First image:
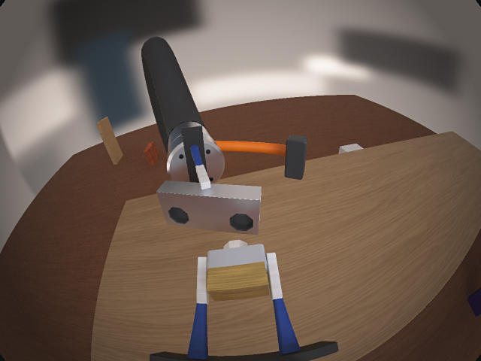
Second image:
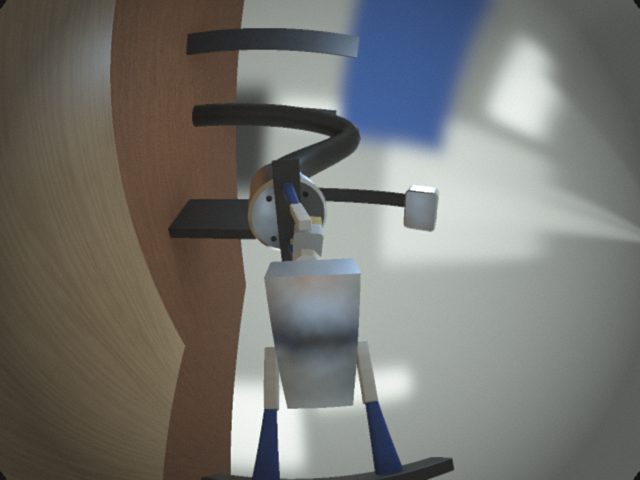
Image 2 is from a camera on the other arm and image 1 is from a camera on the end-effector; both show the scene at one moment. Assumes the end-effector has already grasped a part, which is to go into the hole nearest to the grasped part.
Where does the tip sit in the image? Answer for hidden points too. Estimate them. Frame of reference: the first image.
[236, 247]
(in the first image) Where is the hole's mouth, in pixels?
[241, 222]
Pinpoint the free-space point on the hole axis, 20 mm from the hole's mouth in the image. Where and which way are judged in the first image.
[237, 243]
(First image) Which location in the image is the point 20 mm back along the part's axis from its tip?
[238, 274]
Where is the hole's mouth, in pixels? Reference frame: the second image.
[301, 288]
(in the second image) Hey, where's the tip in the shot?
[306, 267]
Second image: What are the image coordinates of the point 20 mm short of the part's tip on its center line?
[306, 248]
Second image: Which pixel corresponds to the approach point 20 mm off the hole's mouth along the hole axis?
[303, 270]
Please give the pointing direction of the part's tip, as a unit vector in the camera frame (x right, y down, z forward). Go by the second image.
[0.05, 0.46, -0.89]
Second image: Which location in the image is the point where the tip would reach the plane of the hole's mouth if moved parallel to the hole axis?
[305, 288]
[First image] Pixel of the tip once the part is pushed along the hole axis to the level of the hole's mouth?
[241, 221]
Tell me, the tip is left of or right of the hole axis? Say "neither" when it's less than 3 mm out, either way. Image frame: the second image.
neither
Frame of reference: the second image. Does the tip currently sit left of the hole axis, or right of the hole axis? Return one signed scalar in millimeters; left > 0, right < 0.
-2
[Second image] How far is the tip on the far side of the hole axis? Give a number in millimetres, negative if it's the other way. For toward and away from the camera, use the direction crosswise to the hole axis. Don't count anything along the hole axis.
0
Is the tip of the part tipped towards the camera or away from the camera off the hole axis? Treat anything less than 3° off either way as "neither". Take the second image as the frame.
away
